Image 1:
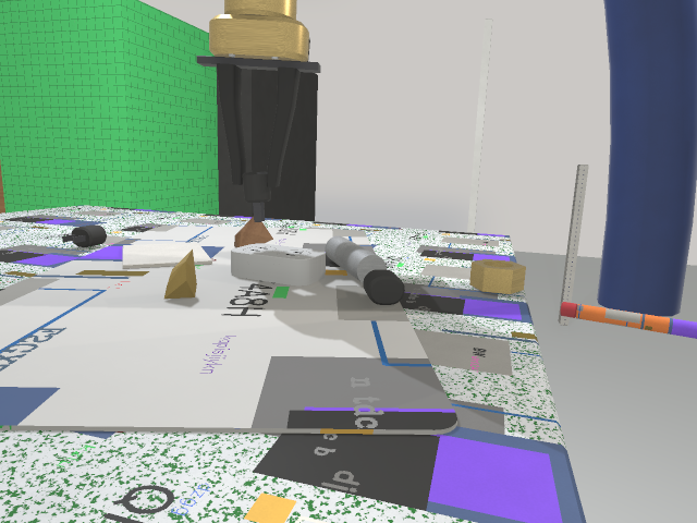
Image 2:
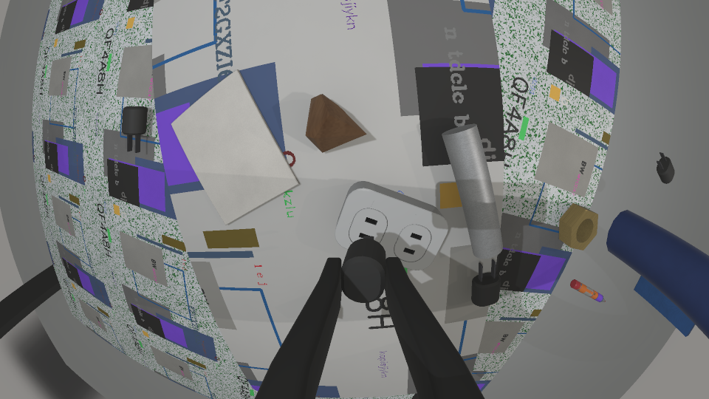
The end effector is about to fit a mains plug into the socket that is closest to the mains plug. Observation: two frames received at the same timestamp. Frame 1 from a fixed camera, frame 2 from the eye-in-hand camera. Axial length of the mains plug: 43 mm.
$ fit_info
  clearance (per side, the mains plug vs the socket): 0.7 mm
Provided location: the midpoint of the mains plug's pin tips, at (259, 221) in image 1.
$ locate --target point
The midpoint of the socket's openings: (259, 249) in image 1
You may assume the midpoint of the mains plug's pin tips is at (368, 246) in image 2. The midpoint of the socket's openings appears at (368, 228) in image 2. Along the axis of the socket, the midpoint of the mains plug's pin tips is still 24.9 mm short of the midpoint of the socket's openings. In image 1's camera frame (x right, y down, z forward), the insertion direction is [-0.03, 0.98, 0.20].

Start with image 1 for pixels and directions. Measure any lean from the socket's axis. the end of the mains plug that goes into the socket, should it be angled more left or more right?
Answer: left
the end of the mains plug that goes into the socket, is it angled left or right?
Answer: right
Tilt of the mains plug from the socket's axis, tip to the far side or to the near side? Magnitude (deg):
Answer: Near side, 3°
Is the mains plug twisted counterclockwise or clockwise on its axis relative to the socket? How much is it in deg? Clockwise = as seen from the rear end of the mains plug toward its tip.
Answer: Counterclockwise, 20°
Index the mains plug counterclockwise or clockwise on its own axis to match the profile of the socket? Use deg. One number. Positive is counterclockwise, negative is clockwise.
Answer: -20
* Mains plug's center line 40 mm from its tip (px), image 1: (256, 175)
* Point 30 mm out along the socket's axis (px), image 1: (259, 215)
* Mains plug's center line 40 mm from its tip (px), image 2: (362, 280)
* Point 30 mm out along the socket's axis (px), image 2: (368, 248)
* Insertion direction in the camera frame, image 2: [0.03, -0.29, 0.96]
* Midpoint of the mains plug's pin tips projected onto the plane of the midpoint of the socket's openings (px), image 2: (368, 230)
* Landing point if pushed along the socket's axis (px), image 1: (259, 249)
